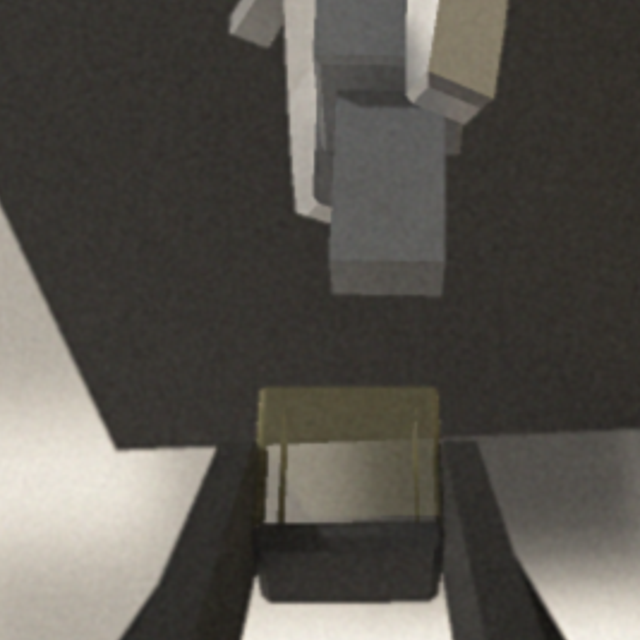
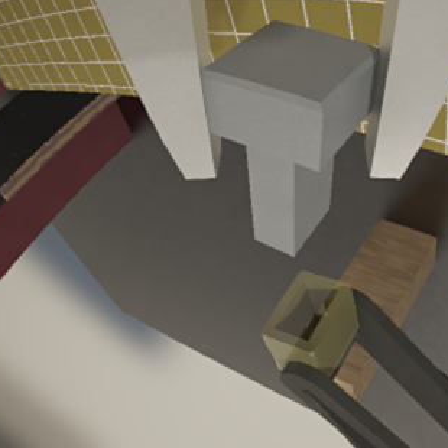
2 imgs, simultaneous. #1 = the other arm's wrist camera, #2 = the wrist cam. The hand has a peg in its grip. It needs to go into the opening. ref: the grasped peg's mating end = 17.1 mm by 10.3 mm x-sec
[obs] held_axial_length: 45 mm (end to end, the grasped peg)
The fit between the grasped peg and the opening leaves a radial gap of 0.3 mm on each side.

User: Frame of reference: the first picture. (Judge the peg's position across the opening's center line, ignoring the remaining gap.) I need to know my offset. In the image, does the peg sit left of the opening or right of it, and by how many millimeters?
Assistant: Right of it, 5 mm
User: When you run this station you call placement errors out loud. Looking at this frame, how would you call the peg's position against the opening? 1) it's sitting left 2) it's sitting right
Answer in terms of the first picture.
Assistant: 2
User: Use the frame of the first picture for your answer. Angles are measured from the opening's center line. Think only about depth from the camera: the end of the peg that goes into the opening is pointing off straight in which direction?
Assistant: Away from the camera
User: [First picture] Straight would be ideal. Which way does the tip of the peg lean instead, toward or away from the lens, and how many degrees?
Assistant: Away from the lens, 13.5°
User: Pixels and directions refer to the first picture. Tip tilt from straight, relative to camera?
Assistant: 13.5° away from the camera.
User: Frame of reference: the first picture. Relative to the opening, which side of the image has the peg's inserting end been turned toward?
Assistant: Left
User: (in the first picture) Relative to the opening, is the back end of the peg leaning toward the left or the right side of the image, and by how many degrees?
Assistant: Toward the right side, 1.8 degrees
